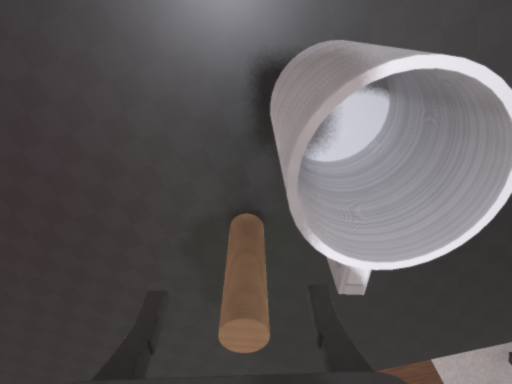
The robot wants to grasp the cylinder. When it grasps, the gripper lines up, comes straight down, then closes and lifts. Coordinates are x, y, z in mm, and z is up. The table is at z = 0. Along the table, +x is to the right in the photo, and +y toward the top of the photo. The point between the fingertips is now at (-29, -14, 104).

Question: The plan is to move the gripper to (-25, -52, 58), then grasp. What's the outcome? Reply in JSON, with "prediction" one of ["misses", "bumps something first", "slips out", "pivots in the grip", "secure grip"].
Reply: {"prediction": "secure grip"}

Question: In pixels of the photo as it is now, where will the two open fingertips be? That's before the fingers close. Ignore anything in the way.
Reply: (202, 283) and (296, 279)

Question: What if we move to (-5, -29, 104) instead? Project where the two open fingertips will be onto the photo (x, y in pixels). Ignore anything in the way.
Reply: (228, 321) and (359, 316)

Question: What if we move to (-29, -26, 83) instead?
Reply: (181, 280) and (297, 275)

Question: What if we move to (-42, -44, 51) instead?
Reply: (174, 264) and (267, 261)

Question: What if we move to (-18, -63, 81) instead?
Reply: (210, 328) and (313, 325)
